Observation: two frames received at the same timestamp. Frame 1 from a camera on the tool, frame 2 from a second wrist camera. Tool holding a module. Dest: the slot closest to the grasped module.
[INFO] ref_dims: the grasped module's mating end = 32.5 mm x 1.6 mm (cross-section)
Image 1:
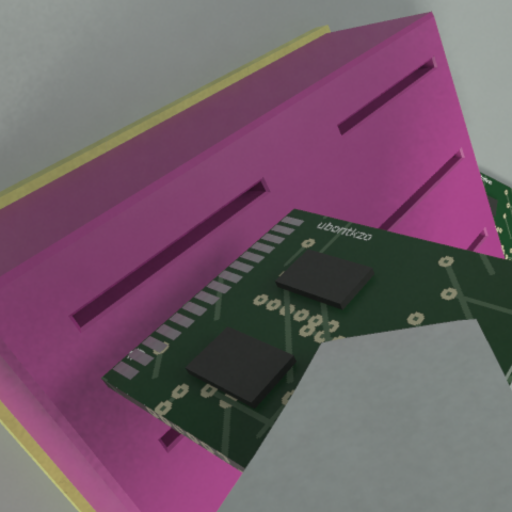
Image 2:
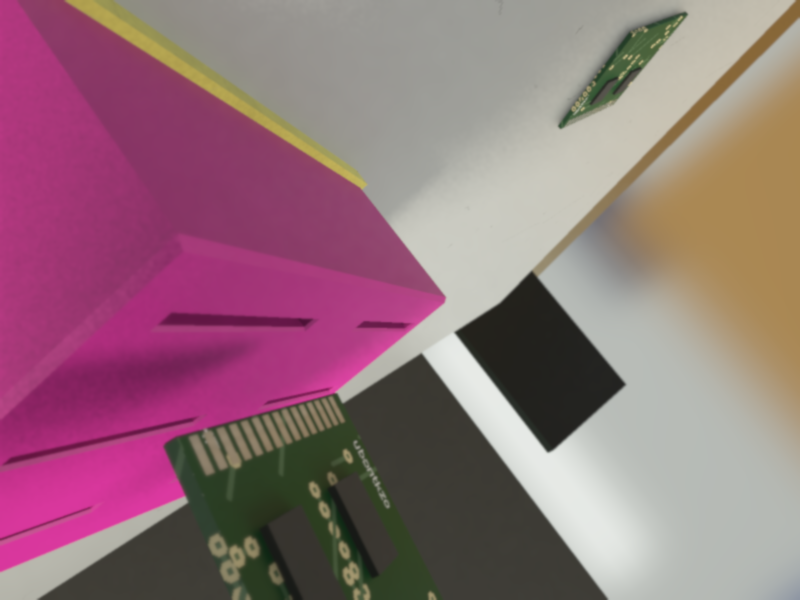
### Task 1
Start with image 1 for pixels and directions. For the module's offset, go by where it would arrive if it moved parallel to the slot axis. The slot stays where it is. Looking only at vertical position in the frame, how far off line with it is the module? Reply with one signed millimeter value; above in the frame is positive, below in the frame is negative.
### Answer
-5 mm
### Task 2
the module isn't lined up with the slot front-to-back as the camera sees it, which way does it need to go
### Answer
back, away from the camera
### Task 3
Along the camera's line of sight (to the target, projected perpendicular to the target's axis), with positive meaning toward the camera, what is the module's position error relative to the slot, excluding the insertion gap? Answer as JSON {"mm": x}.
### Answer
{"mm": 1}
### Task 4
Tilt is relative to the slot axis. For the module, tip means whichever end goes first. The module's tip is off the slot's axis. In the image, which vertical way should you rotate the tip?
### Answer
Down
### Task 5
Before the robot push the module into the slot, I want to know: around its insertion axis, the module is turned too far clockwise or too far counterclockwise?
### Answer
Too far counterclockwise
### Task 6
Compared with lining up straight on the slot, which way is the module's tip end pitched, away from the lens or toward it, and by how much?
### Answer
Toward the lens, 6°
